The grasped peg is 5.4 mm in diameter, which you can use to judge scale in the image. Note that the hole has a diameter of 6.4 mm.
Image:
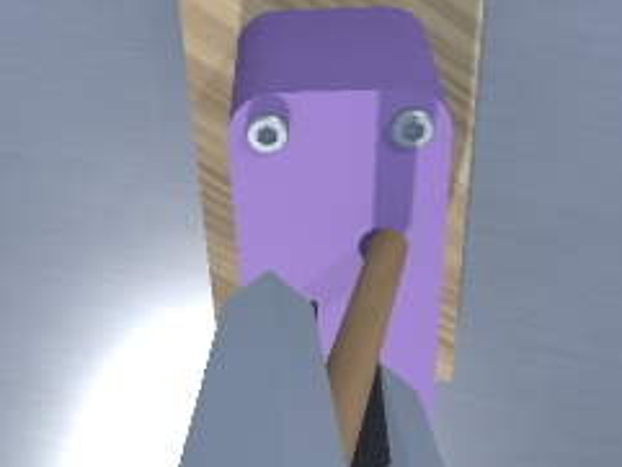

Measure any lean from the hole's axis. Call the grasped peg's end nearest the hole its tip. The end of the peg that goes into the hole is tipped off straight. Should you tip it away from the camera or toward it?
toward

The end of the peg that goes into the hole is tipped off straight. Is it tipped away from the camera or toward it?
away

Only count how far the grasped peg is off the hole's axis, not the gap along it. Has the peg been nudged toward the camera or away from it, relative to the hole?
Toward it

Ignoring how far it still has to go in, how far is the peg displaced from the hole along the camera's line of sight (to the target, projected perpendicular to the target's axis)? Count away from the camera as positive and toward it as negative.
-1 mm

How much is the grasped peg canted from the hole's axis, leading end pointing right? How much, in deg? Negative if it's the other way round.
10

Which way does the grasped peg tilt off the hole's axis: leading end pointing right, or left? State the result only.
Right

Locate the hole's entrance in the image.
(380, 246)

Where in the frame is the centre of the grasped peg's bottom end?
(389, 244)

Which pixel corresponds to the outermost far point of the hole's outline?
(383, 262)

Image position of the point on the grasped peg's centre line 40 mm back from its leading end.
(342, 393)

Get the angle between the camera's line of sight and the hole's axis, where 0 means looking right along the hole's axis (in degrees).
39 degrees

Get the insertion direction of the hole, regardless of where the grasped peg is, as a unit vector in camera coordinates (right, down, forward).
[0.00, -0.55, 0.84]

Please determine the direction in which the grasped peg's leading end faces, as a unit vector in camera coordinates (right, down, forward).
[0.23, -0.30, 0.93]

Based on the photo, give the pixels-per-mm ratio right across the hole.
6.9

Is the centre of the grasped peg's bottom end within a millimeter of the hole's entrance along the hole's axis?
Yes

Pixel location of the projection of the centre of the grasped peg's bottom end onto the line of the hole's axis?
(381, 250)

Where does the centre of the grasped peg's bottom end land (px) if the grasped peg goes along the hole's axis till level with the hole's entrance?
(389, 240)
